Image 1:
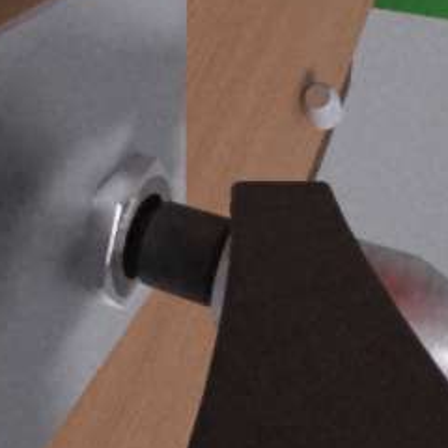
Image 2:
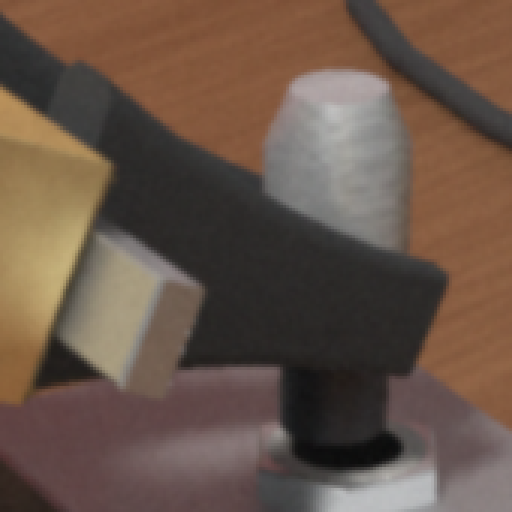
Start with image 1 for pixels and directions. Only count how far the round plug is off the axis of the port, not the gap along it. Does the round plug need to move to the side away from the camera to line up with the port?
Yes

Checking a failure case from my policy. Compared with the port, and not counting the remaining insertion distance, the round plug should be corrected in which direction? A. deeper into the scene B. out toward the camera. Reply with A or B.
A

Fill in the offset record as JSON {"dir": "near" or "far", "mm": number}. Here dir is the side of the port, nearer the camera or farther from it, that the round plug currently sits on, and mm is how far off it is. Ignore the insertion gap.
{"dir": "near", "mm": 1.7}
